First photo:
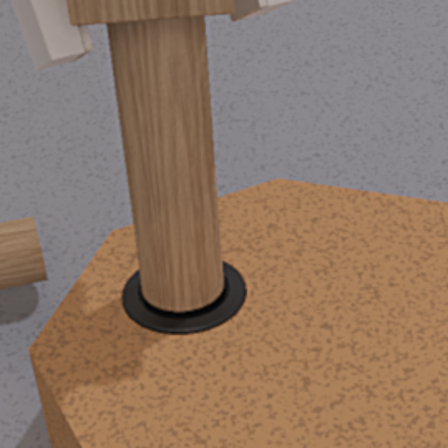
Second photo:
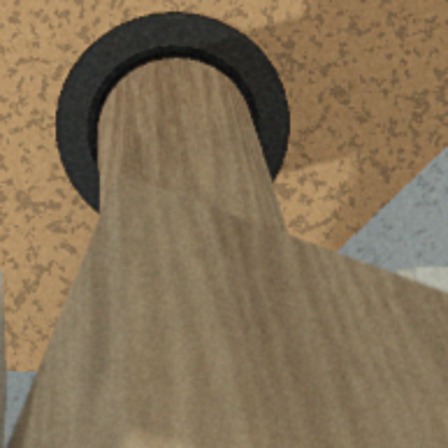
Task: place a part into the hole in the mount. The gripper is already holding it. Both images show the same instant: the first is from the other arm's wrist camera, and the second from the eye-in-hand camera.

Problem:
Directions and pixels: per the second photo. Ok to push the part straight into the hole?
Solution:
Yes. It's lined up and straight, so guide it straight in.
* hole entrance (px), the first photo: [183, 289]
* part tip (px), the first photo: [182, 285]
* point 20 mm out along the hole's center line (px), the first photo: [175, 206]
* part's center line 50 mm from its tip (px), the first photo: [158, 51]
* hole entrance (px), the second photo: [173, 129]
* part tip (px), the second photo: [175, 132]
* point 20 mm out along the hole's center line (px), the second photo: [183, 190]
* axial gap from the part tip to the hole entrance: 1.3 mm
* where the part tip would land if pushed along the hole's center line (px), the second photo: [174, 129]
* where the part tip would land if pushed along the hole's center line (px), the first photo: [183, 290]
